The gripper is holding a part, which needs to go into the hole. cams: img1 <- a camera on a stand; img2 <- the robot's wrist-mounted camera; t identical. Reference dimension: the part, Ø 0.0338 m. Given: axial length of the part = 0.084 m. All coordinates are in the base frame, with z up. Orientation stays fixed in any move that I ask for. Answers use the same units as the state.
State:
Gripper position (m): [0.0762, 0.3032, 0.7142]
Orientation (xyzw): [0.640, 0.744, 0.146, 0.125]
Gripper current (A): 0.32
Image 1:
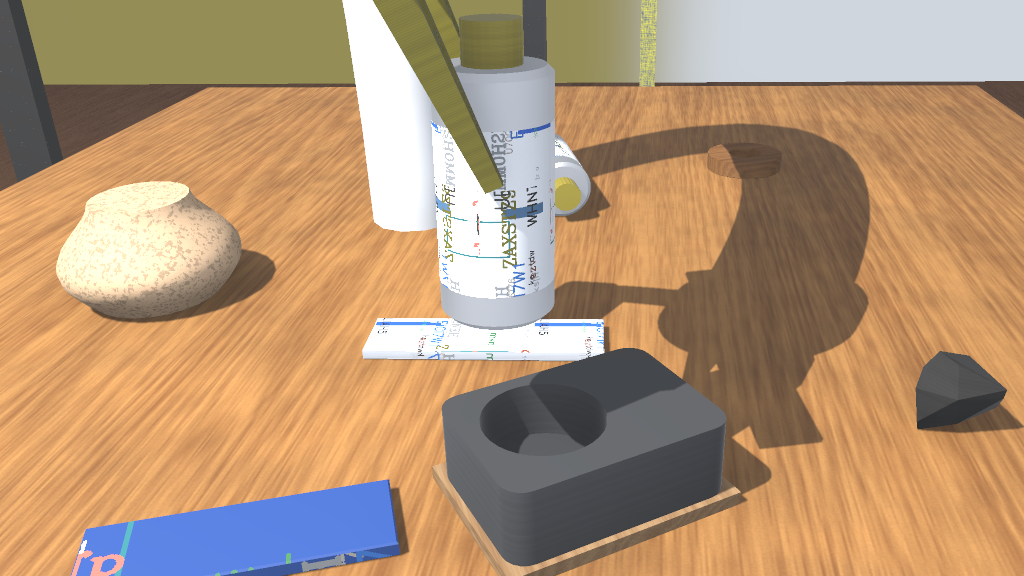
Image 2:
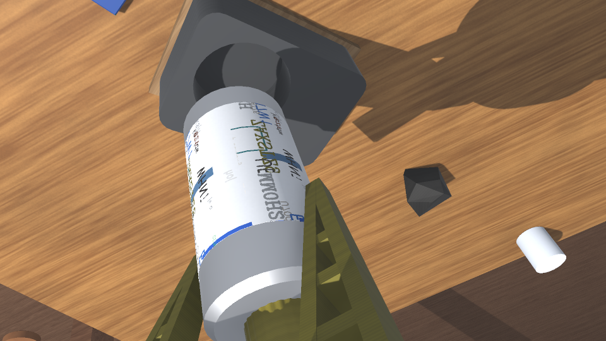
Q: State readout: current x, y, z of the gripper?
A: [0.0762, 0.3032, 0.7142]
